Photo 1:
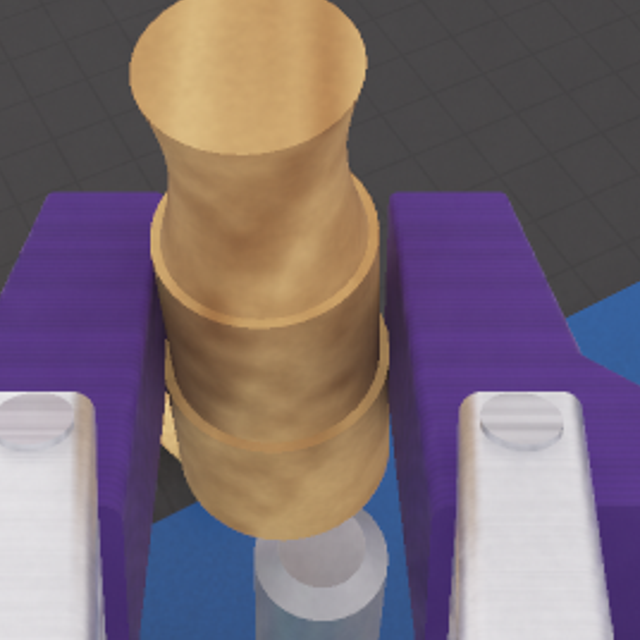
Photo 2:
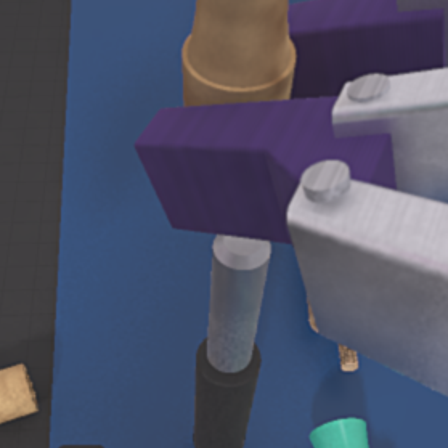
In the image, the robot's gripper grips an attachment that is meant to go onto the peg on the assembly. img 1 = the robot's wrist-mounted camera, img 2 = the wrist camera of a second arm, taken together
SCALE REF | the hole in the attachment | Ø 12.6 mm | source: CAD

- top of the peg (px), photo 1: (321, 545)
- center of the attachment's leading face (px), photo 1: (284, 443)
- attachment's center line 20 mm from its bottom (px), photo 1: (271, 302)
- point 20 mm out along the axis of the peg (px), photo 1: (327, 425)
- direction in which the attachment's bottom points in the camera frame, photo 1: [0.05, 0.68, 0.73]
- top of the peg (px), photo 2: (242, 240)
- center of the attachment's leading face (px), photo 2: (229, 198)
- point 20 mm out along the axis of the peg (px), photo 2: (252, 160)
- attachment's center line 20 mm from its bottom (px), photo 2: (235, 104)
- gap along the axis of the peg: 13 mm
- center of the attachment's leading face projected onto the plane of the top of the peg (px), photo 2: (225, 247)
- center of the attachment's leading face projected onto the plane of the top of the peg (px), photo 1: (284, 519)

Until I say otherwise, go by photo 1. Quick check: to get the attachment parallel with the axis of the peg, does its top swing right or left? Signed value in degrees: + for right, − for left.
3

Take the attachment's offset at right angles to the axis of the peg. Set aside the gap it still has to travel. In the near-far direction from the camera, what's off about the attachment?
It's too far from the camera.

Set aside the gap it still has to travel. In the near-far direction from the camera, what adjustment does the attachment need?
Move it nearer the camera.

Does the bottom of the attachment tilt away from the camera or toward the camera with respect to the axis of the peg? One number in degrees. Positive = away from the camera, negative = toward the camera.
0
